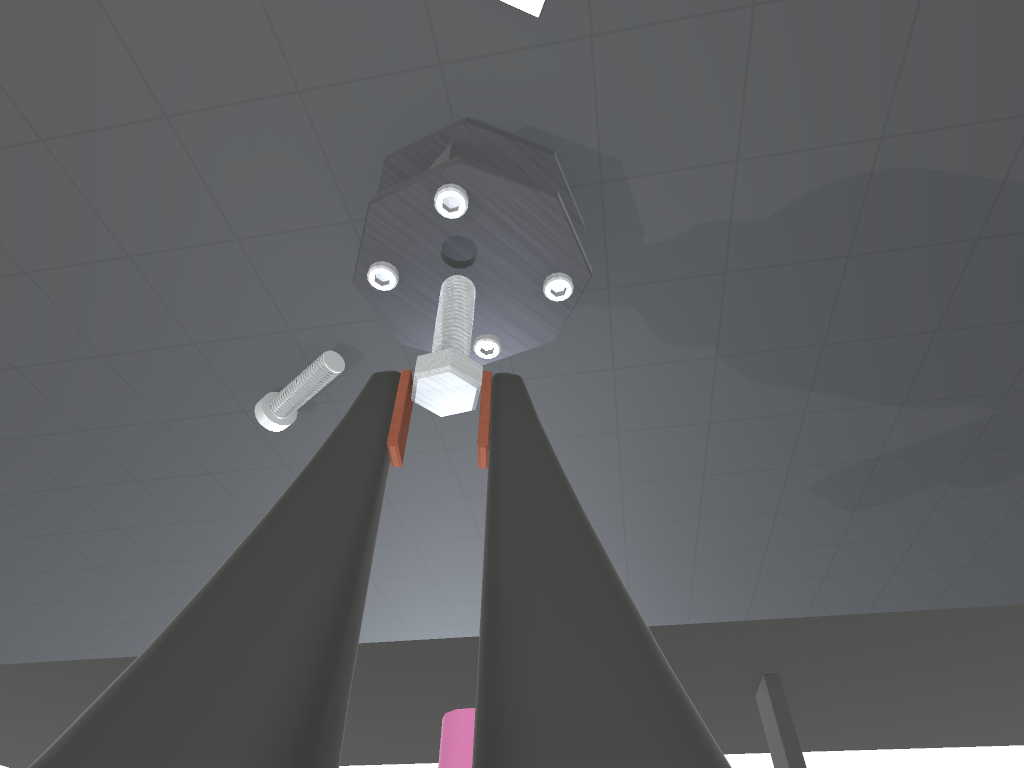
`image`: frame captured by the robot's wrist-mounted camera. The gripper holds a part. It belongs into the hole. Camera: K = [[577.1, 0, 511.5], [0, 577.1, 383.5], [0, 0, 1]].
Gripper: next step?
Move the part 1.0 mm to the left and 7.8 mm toward the viewer. Then slide it straight in.

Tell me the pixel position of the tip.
(458, 288)

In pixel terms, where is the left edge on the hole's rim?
(439, 249)

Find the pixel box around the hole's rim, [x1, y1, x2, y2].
[439, 235, 478, 268]

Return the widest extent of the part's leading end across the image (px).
34

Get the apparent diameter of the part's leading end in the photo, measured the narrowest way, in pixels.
27

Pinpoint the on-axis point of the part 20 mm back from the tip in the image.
(451, 347)

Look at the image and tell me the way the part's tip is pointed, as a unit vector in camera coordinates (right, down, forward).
[0.01, -0.71, 0.70]

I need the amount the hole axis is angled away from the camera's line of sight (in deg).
33

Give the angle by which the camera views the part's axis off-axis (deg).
36

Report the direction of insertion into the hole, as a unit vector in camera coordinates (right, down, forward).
[0.01, -0.71, 0.70]

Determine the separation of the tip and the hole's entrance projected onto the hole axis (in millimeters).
2.5

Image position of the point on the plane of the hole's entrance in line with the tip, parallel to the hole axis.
(459, 282)
